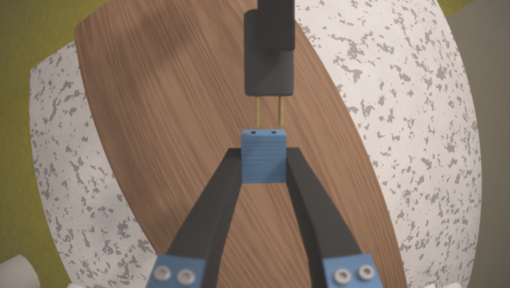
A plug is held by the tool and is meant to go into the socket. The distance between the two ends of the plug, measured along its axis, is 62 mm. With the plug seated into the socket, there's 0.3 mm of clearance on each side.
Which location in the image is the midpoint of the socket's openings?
(263, 132)
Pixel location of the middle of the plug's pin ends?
(269, 126)
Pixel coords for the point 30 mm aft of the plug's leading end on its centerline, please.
(269, 70)
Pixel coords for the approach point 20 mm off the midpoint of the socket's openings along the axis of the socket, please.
(263, 100)
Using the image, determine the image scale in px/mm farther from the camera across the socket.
0.3
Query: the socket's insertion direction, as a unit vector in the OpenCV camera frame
[0.02, 0.97, 0.25]
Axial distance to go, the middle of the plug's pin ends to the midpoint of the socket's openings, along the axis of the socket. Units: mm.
6.7 mm
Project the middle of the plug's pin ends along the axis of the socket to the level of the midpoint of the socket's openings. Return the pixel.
(269, 138)
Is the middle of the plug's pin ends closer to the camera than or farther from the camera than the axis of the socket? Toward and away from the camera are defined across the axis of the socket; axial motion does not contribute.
Closer
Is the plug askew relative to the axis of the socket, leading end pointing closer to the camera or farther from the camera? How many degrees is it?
Farther, 1°
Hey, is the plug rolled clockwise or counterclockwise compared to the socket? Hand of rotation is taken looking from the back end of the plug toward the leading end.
Counterclockwise
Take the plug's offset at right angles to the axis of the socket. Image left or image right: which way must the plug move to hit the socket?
Image left
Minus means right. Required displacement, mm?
3.4 mm
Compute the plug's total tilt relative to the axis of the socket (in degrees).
1°
